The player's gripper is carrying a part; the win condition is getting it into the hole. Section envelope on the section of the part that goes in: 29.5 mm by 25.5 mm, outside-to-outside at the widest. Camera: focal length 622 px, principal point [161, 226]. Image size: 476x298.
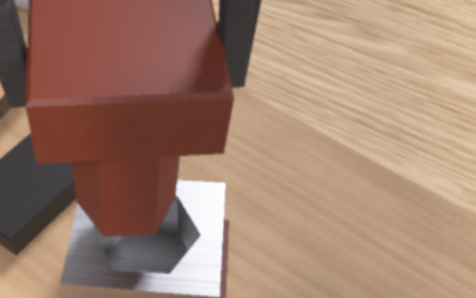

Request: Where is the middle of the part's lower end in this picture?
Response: [126, 199]
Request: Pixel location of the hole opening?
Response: [146, 231]
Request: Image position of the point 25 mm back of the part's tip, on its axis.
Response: [125, 143]
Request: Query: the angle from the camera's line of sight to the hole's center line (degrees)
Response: 35
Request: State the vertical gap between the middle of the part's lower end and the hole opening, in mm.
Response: 12.8
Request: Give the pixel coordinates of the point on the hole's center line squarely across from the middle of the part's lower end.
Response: [144, 206]
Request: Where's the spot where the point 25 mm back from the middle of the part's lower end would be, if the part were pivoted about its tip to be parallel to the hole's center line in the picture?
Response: [120, 141]
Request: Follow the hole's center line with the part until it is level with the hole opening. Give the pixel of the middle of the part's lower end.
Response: [129, 224]
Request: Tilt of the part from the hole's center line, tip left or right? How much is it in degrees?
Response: 3° left
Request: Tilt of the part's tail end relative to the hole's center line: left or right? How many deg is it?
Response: 3° right
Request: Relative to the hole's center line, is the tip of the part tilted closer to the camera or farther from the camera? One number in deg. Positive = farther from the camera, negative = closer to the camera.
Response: 2
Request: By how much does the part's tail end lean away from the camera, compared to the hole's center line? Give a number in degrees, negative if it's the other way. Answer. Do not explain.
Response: -2
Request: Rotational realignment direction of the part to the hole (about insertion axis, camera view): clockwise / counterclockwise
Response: clockwise
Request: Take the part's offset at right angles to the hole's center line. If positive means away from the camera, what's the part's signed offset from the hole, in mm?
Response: +3.1 mm
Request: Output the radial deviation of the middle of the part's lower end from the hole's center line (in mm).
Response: 6.0
